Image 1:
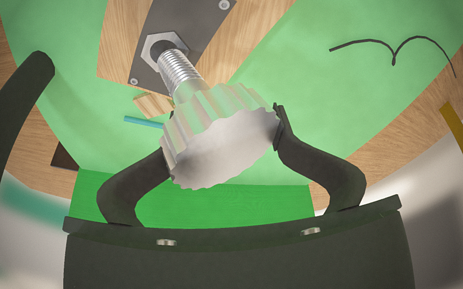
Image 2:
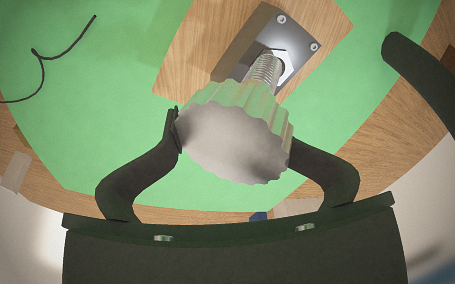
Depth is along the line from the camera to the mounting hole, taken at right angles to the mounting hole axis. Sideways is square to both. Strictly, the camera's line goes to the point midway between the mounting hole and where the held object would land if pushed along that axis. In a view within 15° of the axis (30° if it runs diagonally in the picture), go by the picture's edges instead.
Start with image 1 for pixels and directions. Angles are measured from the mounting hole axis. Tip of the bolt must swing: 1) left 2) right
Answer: 2

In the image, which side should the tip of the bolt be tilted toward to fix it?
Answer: Right

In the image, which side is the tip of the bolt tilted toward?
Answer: Left

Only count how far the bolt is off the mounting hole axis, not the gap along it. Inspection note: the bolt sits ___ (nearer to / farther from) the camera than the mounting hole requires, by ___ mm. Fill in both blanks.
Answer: Farther from, 2 mm

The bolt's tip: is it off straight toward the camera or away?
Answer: Away, by 14°.

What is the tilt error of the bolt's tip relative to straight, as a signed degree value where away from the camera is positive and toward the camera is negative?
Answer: +14°

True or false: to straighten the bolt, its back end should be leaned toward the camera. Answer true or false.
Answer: false

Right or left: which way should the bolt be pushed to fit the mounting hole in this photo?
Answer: It should be pushed to the left.

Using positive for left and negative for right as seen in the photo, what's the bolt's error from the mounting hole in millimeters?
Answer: -6 mm

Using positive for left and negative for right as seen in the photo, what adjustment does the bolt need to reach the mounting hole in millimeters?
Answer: +6 mm
